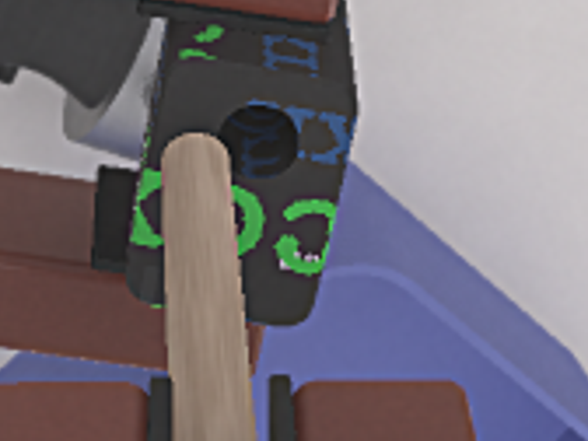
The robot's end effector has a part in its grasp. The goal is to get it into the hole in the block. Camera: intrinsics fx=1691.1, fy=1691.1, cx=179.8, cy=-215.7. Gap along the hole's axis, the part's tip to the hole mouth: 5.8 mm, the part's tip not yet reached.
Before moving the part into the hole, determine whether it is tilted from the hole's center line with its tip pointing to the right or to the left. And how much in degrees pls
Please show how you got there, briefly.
Tip at [194, 157]
30 mm back along its center line: [208, 362]
If it were straight, that would be at [181, 343]
The difference has a component of 27.3 px to the right
At about 12.34 px/mm, that's 27.3 / 12.34 = 2.2 mm
Its tail end leans asin(2.2 / 30) = 4° that way, so its tip points to the left
=> 4° left
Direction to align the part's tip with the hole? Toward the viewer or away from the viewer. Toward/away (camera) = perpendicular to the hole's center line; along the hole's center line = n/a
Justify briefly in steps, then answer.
Tip at [194, 157], hole at [258, 142]
Gap along the axis ≈ 5.8 mm
Pushed straight in, it lands at [196, 128]
Its miss has a component of 11.1 px toward the viewer
Scale that way ≈ 8.86 px/mm
Offset = 11.1 / 8.86 = 1.3 mm
=> away
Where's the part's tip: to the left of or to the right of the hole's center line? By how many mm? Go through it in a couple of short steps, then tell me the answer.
Tip at [194, 157], hole at [258, 142]
Gap along the axis ≈ 5.8 mm
Pushed straight in, it lands at [196, 128]
Its miss has a component of 62.4 px to the left
Scale that way ≈ 9.89 px/mm
Offset = 62.4 / 9.89 = 6.3 mm
=> 6.3 mm left
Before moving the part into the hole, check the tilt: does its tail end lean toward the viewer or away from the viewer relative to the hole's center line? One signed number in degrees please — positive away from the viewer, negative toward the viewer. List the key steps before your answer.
If it were straight, the part would be seen about 29° from end-on
It's seen about 33° from end-on
Its tail end leans 33 - 29 = 4° away from the viewer, so its tip points toward the viewer
=> 4
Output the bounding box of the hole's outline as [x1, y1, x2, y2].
[217, 104, 300, 179]
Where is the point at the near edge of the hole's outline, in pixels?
[260, 104]
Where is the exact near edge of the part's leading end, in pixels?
[195, 135]
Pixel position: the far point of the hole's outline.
[257, 179]
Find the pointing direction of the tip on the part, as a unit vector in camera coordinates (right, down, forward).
[-0.03, -0.35, 0.94]
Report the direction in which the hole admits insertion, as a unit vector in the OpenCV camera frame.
[0.04, -0.29, 0.96]
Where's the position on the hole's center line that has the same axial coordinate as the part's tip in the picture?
[258, 171]
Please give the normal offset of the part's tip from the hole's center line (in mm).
6.4
